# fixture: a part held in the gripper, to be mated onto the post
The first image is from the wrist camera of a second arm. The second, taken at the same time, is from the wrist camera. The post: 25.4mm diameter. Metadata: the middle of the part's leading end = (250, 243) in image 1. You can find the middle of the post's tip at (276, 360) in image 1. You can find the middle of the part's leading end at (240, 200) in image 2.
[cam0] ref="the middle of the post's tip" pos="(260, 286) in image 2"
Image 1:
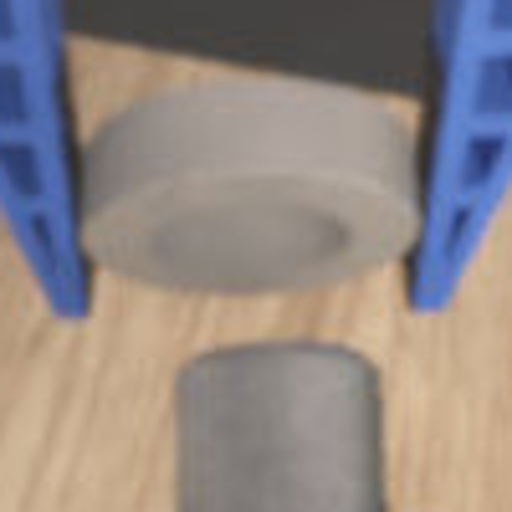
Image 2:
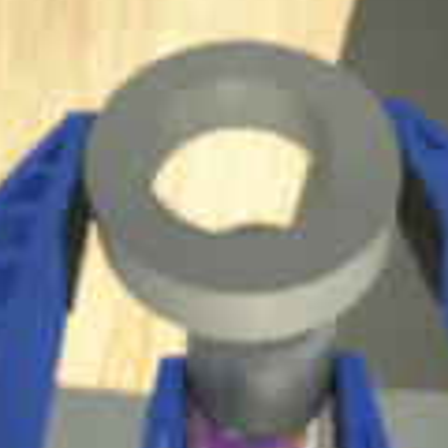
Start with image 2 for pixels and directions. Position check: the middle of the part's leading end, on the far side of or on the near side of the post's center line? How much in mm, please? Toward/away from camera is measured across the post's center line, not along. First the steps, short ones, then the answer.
Image 2: leading end at (240, 200), post at (260, 286)
Image 1: leading end at (250, 243), post at (276, 360)
Let g be the gap along the axis, d the offset away from image 2's camera, and s the offset to the right in image 2
s ≈ -3.3 mm
In image 2 it looks 11.8 mm out along the axis: 0.45 g + 0.89 d + 0.02 s = 11.8
In image 1 it looks 15.5 mm out along the axis: 0.98 g - 0.22 d + 0.01 s = 15.5
Solving: g = 16.9 mm, d = 4.8 mm
Answer: Far side, 4.8 mm
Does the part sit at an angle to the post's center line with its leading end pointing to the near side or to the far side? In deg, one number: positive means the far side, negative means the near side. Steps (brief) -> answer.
If it were straight, the part would be seen about 32° from end-on
It's seen about 35° from end-on
Its rear end leans 35 - 32 = 3° to the far side, so its leading end points to the near side
Answer: -3
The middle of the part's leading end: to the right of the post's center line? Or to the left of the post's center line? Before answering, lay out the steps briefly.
Leading end at (240, 200), post at (260, 286)
Gap along the axis ≈ 16.9 mm
Pushed straight on, it lands at (240, 257)
Its miss has a component of 20.8 px left
Scale that way ≈ 6.3 px/mm
Offset = 20.8 / 6.3 = 3.3 mm
Answer: Left
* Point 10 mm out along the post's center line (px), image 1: (274, 282)
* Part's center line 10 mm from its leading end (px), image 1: (247, 173)
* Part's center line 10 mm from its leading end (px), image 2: (239, 157)
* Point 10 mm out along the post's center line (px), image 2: (261, 254)
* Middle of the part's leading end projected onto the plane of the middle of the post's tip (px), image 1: (253, 369)
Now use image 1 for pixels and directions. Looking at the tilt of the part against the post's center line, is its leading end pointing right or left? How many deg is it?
Right, 1°
